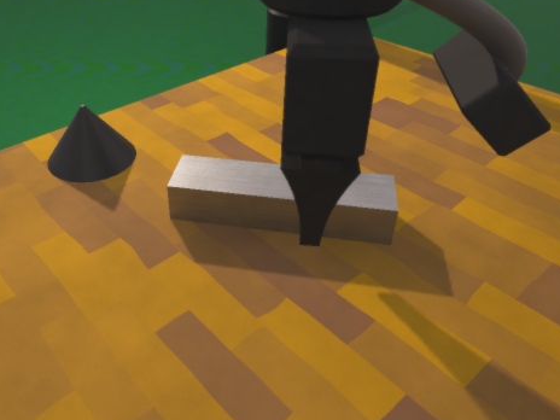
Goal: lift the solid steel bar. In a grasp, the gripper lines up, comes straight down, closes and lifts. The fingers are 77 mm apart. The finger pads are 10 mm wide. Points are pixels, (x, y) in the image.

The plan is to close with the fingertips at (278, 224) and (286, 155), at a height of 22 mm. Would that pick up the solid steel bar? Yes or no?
Yes
